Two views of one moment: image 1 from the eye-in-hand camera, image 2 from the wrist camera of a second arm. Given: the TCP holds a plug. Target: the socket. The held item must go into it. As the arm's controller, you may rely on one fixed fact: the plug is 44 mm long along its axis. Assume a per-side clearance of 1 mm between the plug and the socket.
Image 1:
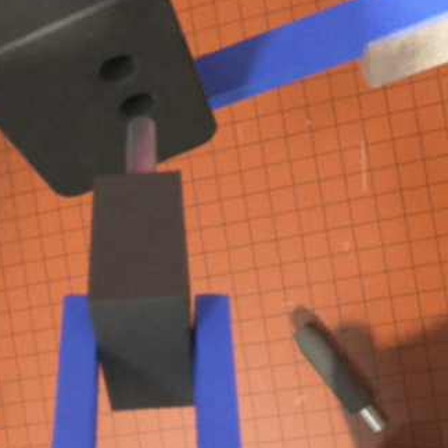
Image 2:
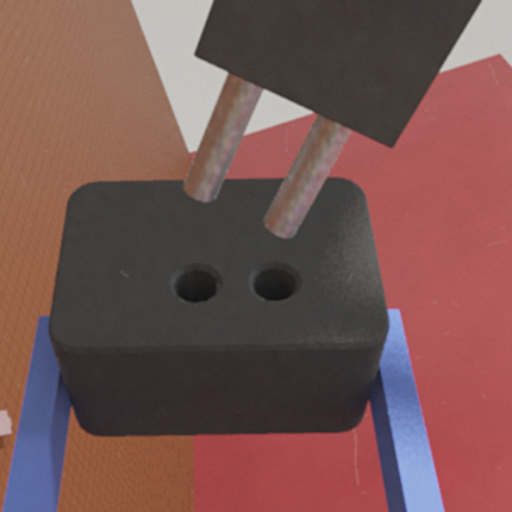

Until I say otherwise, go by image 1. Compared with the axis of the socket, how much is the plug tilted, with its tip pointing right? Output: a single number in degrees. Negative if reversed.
11
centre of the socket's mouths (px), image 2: (235, 282)
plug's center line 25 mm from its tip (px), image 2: (322, 35)
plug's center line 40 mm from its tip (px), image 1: (145, 335)
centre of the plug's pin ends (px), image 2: (239, 209)
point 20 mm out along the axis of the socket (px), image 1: (158, 183)
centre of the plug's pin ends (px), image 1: (145, 156)
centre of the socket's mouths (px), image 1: (128, 90)
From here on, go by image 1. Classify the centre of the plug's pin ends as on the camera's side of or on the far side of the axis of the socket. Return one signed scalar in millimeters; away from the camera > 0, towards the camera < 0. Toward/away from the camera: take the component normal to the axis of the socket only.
0
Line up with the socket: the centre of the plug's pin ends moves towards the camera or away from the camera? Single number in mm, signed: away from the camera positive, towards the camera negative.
0
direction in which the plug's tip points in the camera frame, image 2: [-0.36, 0.66, 0.66]
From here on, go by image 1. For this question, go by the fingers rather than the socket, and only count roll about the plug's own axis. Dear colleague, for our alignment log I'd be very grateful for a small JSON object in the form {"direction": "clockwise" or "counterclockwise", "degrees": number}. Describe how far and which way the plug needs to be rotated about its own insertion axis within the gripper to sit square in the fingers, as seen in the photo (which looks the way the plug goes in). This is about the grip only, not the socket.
{"direction": "clockwise", "degrees": 5}
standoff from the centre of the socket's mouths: 14 mm
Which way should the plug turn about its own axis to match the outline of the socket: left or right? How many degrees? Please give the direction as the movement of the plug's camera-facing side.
left, 14 degrees
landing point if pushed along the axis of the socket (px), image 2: (238, 278)
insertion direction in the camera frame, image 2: [0.02, 0.58, 0.81]
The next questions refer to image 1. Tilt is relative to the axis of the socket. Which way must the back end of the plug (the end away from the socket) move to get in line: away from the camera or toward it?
Away from the camera
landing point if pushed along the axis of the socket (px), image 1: (123, 90)
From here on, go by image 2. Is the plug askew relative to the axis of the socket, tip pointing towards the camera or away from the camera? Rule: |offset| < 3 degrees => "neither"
towards
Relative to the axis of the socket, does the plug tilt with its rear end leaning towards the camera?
no
